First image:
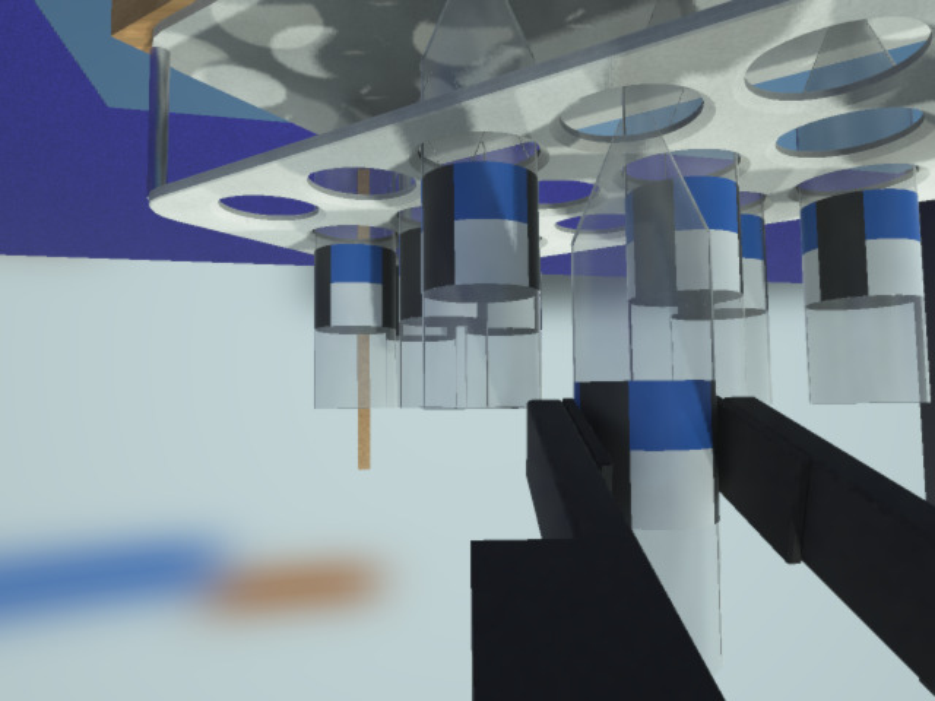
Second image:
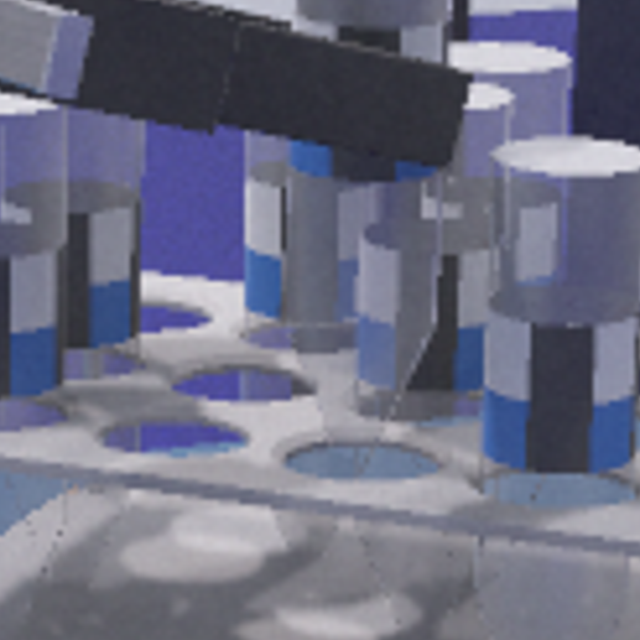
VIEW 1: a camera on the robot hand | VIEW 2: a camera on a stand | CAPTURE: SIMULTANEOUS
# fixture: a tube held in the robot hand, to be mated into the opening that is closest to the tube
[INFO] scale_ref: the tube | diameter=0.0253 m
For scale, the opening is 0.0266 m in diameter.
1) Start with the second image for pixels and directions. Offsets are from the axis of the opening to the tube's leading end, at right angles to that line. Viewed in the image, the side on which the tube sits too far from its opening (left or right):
Left
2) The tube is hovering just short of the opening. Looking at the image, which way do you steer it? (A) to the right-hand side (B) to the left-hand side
A
